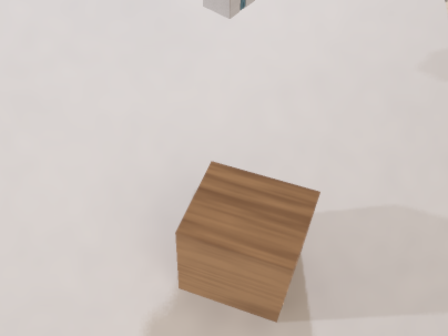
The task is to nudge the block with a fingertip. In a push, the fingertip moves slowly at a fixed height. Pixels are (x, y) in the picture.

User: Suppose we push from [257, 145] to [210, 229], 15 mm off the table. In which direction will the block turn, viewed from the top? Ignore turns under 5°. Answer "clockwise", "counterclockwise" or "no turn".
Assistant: counterclockwise
